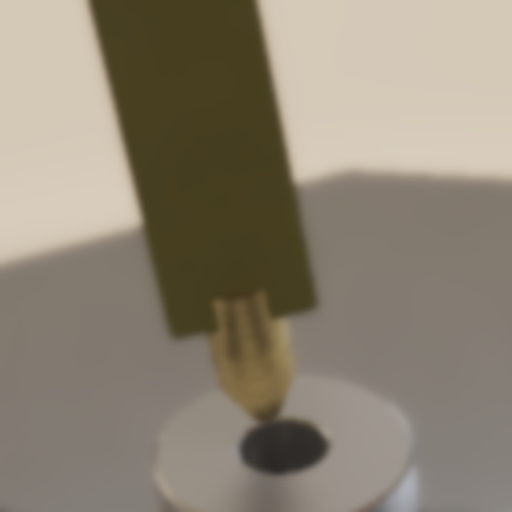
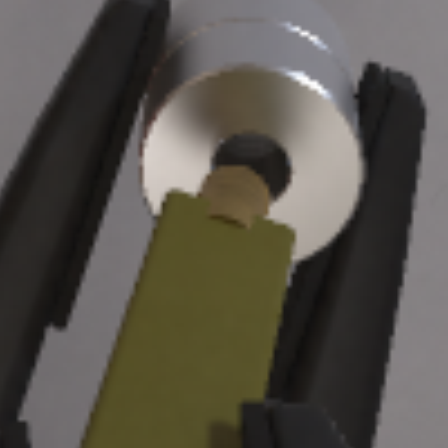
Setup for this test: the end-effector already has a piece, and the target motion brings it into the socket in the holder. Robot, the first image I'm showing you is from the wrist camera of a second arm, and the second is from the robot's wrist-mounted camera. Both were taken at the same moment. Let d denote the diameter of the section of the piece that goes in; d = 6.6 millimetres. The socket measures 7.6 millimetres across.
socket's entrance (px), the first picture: (283, 445)
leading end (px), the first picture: (265, 410)
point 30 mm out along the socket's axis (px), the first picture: (258, 114)
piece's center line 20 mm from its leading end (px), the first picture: (219, 204)
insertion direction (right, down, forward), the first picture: [0.07, 0.94, 0.33]
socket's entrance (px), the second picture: (250, 170)
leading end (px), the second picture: (239, 178)
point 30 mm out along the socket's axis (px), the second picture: (254, 337)
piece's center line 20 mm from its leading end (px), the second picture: (210, 289)
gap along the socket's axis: 3.2 mm
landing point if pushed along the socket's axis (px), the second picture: (239, 163)
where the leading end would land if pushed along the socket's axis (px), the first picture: (267, 443)
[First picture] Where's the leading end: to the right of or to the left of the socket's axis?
left
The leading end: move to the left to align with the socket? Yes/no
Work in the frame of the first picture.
no
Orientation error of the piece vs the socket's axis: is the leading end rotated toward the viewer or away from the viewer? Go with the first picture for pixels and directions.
away
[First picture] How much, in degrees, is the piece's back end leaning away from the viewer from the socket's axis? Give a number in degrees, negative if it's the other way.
-4
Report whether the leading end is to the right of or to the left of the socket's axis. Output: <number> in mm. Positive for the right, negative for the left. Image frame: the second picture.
-1.1
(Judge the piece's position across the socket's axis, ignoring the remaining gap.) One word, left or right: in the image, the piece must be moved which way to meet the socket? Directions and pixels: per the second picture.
right
